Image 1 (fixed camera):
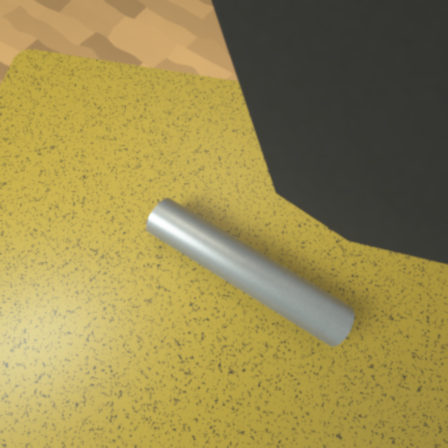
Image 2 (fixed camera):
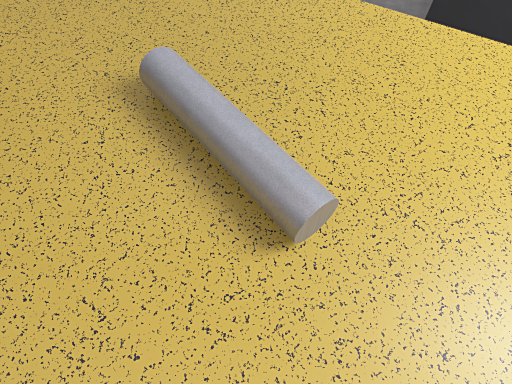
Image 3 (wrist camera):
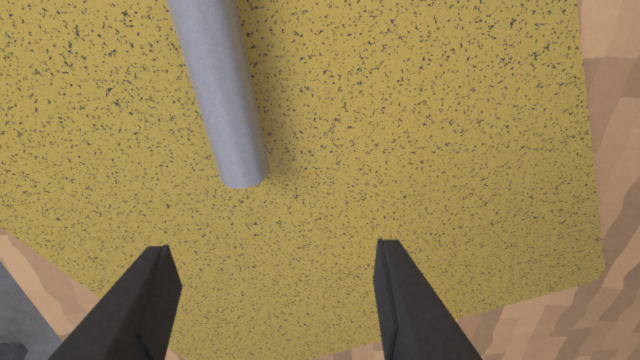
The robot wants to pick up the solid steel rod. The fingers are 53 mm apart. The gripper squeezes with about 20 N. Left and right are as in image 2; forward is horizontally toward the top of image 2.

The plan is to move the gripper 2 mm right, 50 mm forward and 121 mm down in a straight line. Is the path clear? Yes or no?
Yes
